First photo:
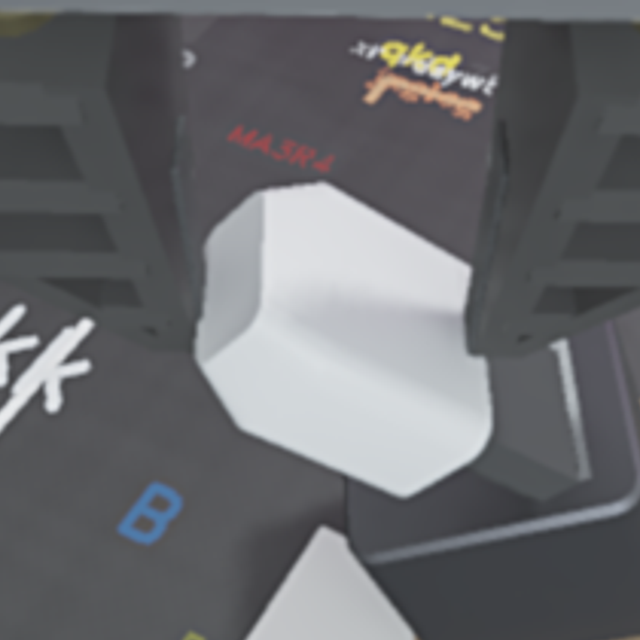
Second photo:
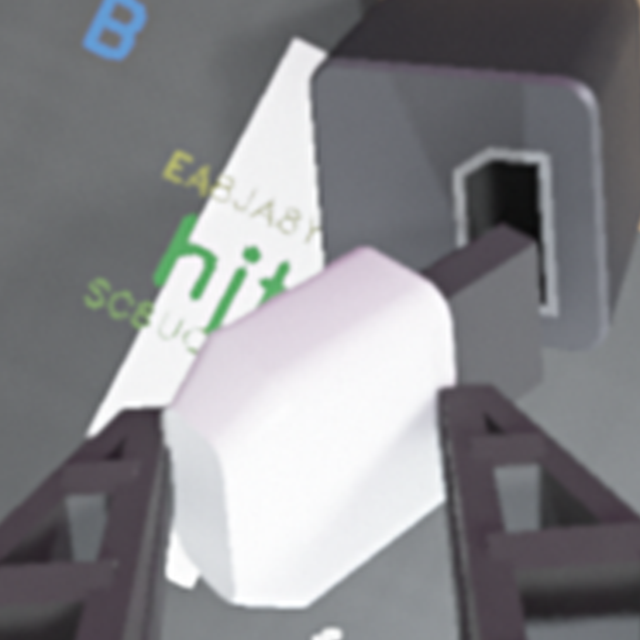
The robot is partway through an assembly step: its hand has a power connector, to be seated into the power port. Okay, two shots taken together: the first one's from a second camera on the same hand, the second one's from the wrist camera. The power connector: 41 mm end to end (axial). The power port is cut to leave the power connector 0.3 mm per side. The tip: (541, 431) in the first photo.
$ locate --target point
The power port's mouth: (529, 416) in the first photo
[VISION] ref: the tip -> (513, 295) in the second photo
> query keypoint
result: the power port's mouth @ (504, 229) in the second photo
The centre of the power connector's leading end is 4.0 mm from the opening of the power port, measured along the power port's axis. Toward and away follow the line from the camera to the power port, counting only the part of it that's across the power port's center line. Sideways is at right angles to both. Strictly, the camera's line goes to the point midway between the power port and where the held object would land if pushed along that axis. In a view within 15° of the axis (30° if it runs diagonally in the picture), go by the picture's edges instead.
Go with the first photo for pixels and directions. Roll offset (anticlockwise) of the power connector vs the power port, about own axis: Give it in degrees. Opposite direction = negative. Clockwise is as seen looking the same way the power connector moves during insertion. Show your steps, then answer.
Across its tip, its midline runs from (513, 447) to (570, 415)
Matched to the power port, that would run from (513, 448) to (570, 414)
So it's rolled about 1° clockwise
Final answer: -1

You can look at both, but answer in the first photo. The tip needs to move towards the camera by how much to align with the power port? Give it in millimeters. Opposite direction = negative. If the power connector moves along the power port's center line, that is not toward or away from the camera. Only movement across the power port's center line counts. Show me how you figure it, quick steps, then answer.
The first photo: tip at (541, 431), power port at (529, 416)
The second photo: tip at (513, 295), power port at (504, 229)
Let g be the gap along the axis, d the offset away from the first photo's camera, and s the offset to the right in the first photo
s ≈ 0.5 mm
In the first photo it looks -2.0 mm out along the axis: 0.59 g + 0.81 d = -2.0
In the second photo it looks 5.4 mm out along the axis: 0.55 g - 0.64 d - 0.54 s = 5.4
Solving: g = 4.0 mm, d = -5.4 mm
Final answer: -5.4

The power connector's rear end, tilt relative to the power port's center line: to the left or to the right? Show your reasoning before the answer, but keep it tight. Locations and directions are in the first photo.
Tip at (541, 431)
30 mm back along its center line: (324, 322)
If it were straight, that would be at (458, 252)
The difference has a component of 153.9 px to the left
At about 10.92 px/mm, that's 153.9 / 10.92 = 14.1 mm
Its rear end leans asin(14.1 / 30) = 28° that way, so its tip points to the right
Final answer: Left
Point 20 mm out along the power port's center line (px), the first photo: (479, 308)
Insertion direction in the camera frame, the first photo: [0.37, 0.61, 0.71]
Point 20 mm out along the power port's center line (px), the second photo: (452, 337)
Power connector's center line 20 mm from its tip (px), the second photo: (374, 387)
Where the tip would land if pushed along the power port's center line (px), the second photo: (522, 274)
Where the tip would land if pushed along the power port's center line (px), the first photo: (550, 451)

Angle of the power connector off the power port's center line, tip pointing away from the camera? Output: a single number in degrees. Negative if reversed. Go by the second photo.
-14
